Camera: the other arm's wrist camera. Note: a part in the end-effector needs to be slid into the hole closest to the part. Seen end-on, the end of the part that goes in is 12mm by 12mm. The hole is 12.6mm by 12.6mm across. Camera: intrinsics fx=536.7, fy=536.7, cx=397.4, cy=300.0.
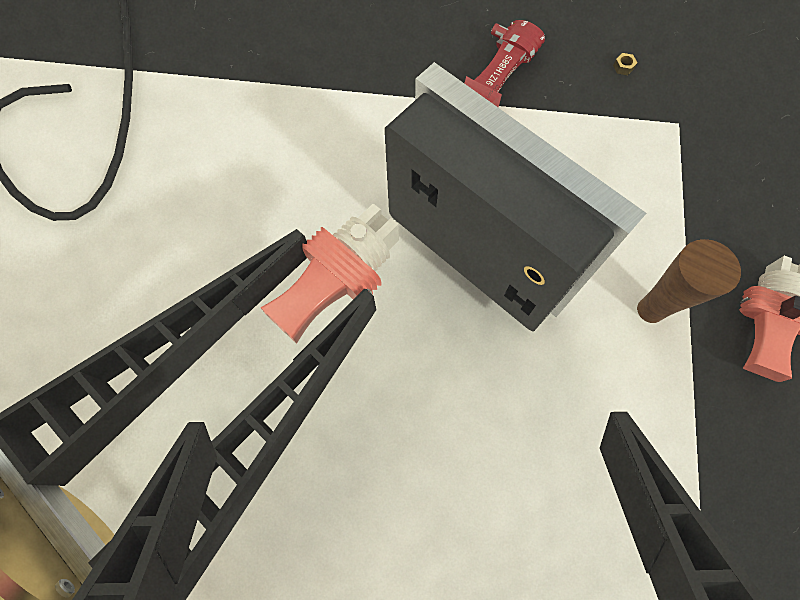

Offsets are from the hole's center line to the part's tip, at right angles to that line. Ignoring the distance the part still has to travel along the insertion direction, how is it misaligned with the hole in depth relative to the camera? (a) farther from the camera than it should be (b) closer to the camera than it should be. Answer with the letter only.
b
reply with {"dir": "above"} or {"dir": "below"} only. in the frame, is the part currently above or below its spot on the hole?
{"dir": "above"}
